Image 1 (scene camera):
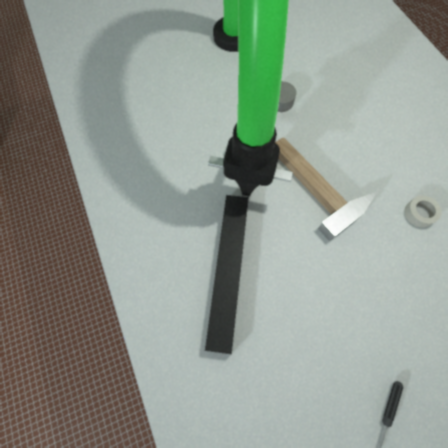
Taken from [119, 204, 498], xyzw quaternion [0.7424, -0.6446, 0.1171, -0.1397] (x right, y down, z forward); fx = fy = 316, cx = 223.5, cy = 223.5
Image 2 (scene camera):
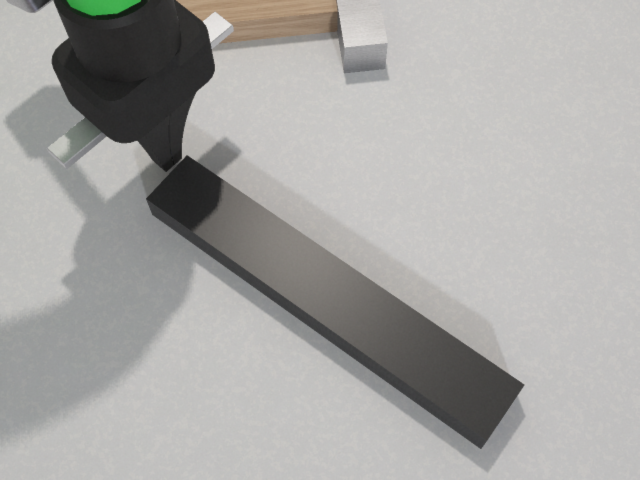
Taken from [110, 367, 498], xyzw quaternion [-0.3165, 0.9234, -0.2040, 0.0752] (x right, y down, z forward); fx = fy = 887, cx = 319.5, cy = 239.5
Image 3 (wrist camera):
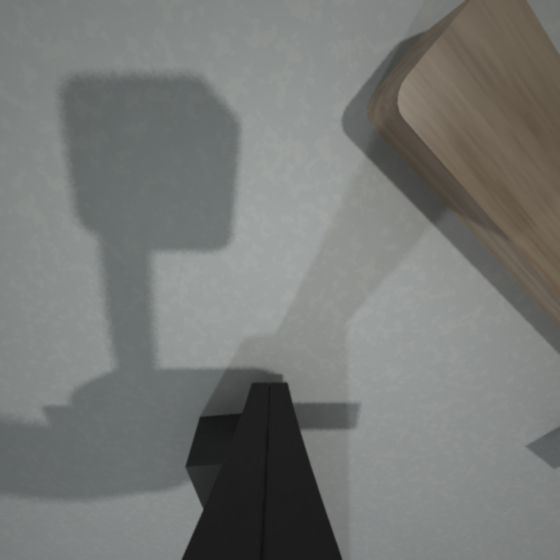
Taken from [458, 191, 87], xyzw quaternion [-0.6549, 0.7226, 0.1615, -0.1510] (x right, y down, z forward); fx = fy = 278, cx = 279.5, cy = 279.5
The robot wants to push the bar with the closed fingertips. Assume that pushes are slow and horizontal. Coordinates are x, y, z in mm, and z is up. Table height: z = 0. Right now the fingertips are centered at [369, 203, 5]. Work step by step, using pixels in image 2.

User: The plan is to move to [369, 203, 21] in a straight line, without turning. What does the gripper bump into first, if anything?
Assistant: Path of the gripper's tip: [167, 160] to [163, 146]
Height above the table: 5 mm to 21 mm
Nothing is in the way.
Answer: Nothing
